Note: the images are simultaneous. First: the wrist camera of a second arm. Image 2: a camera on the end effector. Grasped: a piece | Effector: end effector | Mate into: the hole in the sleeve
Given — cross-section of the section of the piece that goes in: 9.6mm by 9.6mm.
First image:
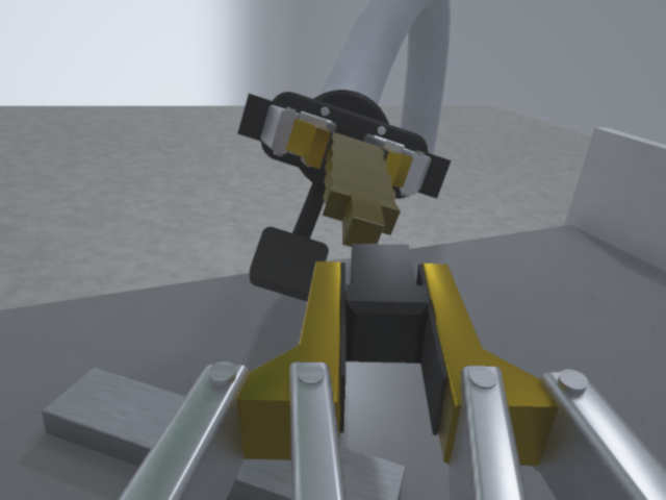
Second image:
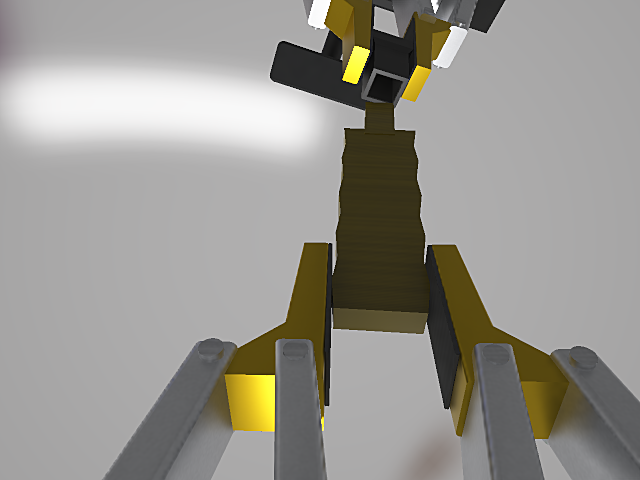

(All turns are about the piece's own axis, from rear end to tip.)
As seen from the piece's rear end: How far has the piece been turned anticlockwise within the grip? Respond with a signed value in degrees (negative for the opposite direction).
0
